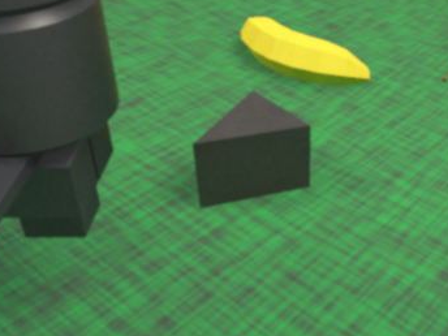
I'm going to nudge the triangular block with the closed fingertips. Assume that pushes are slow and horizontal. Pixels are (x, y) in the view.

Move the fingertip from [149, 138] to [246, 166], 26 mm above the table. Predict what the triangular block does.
It slides, and turns counterclockwise by about 25° (seen from above).
